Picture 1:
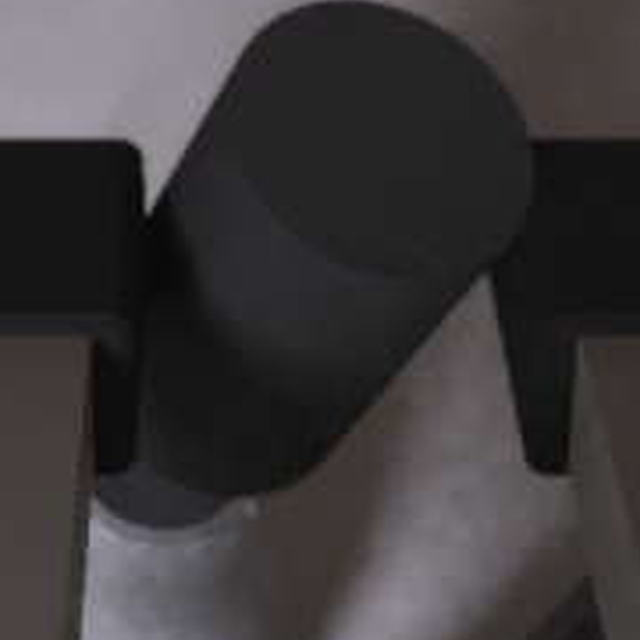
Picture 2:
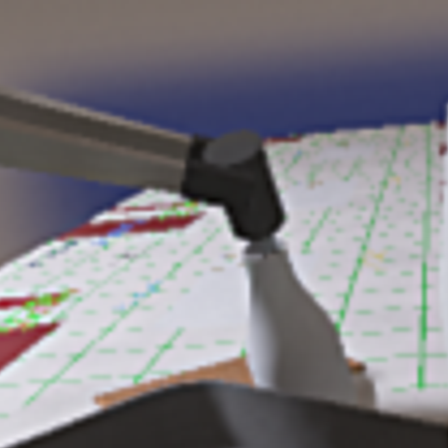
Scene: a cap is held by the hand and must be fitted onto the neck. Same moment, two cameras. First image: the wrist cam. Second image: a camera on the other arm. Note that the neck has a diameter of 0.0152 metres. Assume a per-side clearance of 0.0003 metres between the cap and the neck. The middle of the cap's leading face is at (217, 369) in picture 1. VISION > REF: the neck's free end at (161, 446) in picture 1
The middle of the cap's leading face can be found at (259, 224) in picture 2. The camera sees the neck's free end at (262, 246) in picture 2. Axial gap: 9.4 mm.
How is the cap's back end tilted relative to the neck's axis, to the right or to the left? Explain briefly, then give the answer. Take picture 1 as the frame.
Leading end at (217, 369)
30 mm back along its center line: (382, 137)
If it were straight, that would be at (297, 120)
The difference has a component of 86.4 px to the right
At about 17.91 px/mm, that's 86.4 / 17.91 = 4.8 mm
Its back end leans asin(4.8 / 30) = 9° that way, so its leading end points to the left
Answer: right
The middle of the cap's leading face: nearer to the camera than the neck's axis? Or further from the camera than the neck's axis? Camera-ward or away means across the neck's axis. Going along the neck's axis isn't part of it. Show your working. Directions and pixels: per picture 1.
Picture 1: leading end at (217, 369), neck at (161, 446)
Picture 2: leading end at (259, 224), neck at (262, 246)
Let g be the gap along the axis, d the offset away from picture 1's camera, and s the offset to the right in picture 1
s ≈ 2.1 mm
In picture 1 it looks 5.9 mm out along the axis: 0.45 g + 0.89 d - 0.01 s = 5.9
In picture 2 it looks 7.1 mm out along the axis: 0.89 g - 0.15 d - 0.43 s = 7.1
Solving: g = 9.3 mm, d = 1.9 mm
Answer: further
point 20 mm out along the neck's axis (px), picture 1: (202, 306)
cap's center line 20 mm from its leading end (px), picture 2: (241, 174)
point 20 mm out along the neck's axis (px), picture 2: (245, 193)
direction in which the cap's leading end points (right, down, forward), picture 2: [0.22, 0.78, 0.58]
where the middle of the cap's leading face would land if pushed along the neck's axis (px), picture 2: (266, 249)
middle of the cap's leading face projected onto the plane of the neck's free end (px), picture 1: (197, 431)
